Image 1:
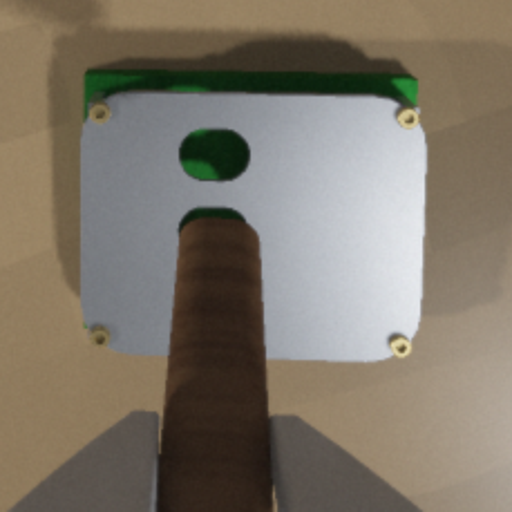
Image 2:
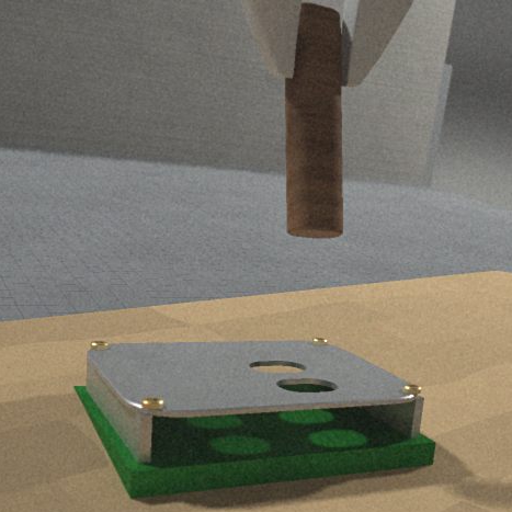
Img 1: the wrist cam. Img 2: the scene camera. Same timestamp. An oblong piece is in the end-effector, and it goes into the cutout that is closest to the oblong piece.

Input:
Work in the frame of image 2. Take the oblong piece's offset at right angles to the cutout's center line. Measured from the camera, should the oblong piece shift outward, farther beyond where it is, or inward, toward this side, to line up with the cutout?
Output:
Inward
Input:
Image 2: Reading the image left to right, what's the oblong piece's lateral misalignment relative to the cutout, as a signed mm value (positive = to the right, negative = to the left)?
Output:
-1.8 mm
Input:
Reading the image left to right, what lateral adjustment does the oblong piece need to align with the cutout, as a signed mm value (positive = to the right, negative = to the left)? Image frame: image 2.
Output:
+1.8 mm
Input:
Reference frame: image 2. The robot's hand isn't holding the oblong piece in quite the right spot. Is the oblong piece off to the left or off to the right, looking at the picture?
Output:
It's off to the left.
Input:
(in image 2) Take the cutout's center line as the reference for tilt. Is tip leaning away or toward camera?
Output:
toward
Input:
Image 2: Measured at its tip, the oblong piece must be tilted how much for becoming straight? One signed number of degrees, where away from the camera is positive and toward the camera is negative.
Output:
+16.3°
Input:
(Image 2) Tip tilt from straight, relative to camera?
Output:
16.3° toward the camera.
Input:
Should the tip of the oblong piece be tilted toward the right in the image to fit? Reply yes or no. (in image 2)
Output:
no
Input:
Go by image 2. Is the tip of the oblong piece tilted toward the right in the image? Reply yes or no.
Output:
yes
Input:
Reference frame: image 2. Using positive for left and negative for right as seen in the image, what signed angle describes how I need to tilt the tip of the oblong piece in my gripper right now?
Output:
6.1°
